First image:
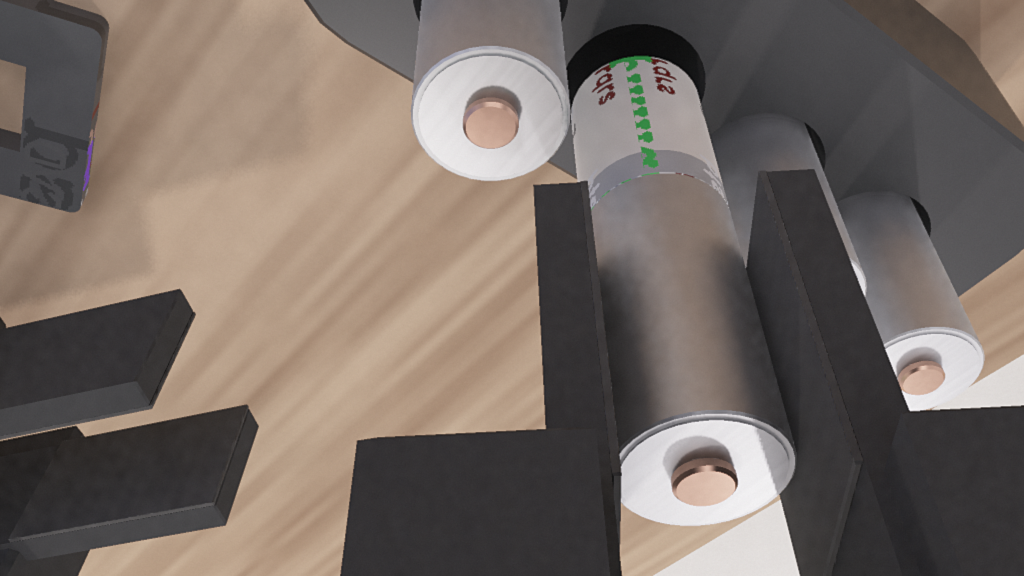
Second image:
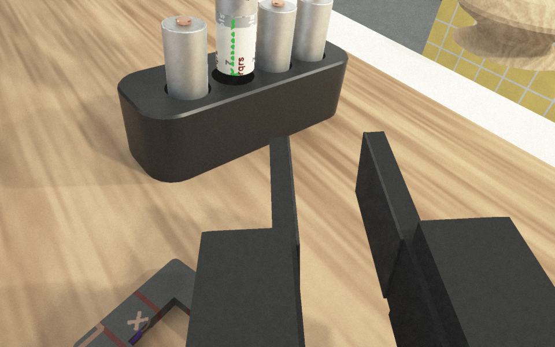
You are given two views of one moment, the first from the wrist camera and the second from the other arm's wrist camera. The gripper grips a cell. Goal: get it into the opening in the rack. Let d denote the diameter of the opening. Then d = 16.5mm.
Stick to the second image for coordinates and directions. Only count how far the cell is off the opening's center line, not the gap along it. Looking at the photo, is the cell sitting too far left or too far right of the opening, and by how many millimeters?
Too far right, 0.7 mm
